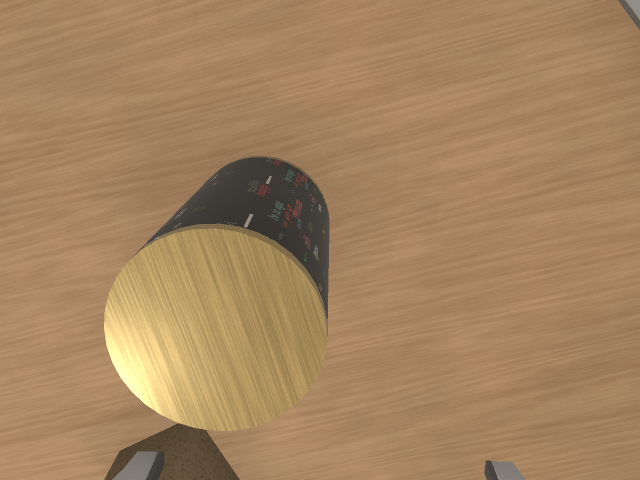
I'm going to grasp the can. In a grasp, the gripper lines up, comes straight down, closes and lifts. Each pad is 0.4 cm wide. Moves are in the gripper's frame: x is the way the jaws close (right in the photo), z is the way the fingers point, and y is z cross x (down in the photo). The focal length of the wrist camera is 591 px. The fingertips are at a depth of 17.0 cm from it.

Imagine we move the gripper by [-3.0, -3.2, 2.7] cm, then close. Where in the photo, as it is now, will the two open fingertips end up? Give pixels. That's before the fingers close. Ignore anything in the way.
[87, 312] and [378, 319]

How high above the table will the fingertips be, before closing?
10.9 cm

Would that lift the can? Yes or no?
Yes
